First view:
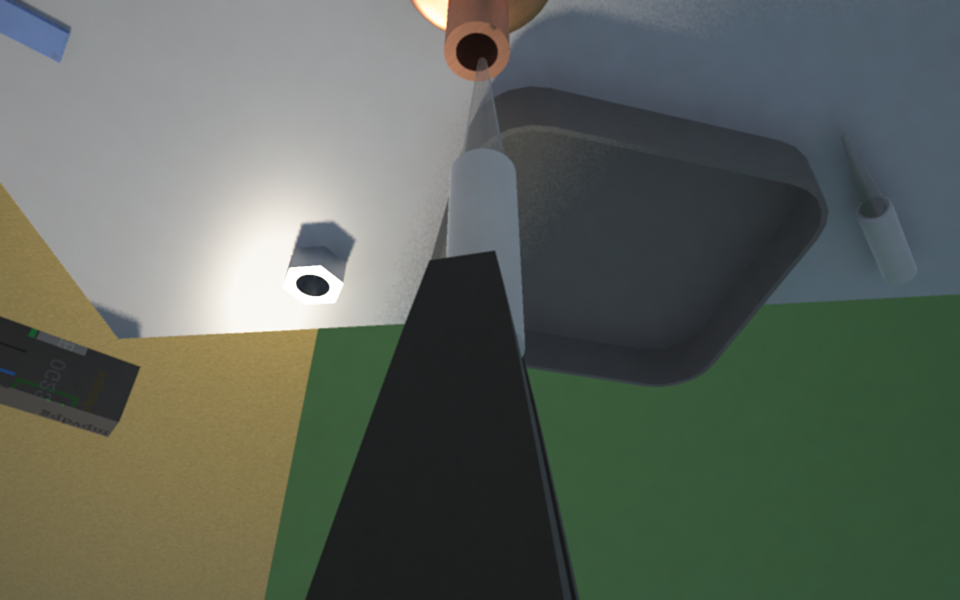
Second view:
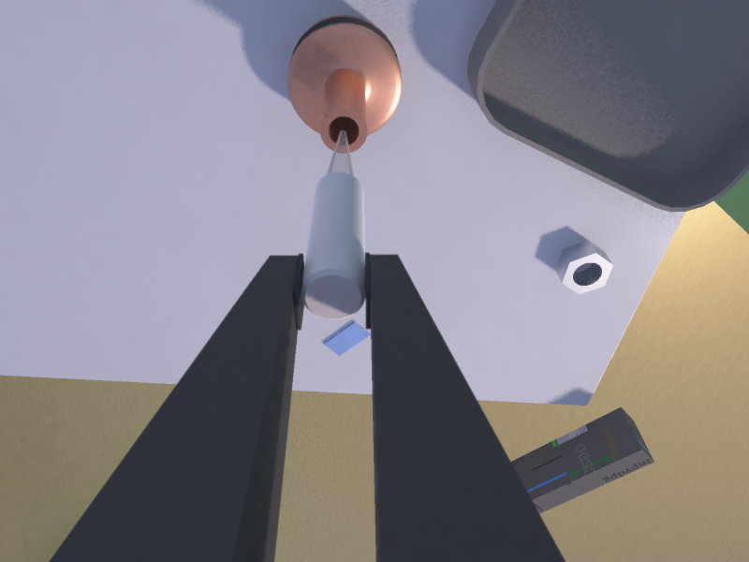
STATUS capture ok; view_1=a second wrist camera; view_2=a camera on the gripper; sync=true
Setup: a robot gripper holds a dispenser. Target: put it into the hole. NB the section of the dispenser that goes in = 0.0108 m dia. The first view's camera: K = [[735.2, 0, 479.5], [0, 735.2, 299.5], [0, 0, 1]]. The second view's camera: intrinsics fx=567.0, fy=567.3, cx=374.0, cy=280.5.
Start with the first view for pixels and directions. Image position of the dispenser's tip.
[482, 61]
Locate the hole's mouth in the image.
[476, 52]
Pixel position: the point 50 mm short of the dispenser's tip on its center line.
[482, 182]
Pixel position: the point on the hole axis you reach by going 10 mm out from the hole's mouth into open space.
[476, 72]
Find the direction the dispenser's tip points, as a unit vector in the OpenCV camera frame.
[0.00, -0.74, 0.67]
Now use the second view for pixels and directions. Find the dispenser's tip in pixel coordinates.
[342, 132]
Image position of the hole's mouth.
[343, 131]
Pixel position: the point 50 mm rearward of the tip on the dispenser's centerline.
[339, 198]
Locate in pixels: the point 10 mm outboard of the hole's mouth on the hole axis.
[343, 142]
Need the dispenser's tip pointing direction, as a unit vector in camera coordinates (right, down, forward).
[-0.02, -0.59, 0.81]
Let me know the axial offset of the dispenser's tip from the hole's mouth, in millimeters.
5.3 mm
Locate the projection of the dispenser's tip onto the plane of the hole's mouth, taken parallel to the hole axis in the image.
[343, 127]
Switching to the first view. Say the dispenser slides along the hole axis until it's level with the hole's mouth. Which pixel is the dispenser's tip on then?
[482, 50]
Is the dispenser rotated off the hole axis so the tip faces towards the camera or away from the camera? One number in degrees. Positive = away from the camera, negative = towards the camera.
1
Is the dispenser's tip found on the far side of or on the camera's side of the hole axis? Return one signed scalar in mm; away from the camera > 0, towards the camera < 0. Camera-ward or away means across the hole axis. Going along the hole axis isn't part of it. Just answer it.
-0.5
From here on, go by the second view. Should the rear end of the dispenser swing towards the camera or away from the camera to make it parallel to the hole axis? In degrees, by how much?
away, 1°
